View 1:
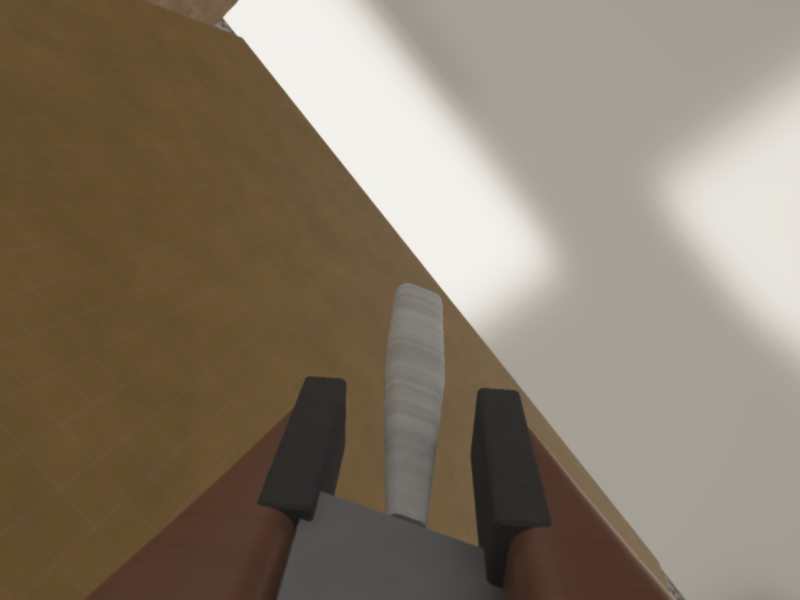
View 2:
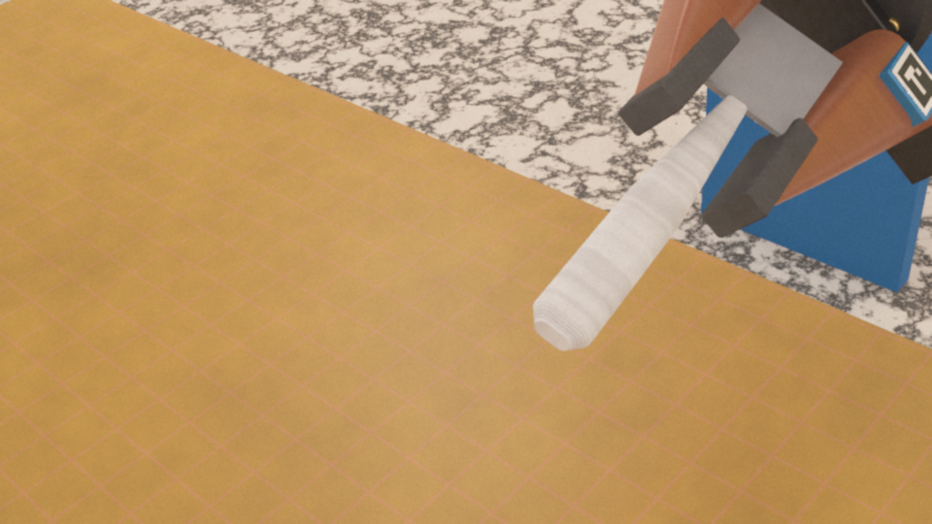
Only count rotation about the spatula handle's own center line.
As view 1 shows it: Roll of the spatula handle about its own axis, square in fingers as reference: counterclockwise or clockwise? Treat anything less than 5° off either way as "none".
clockwise
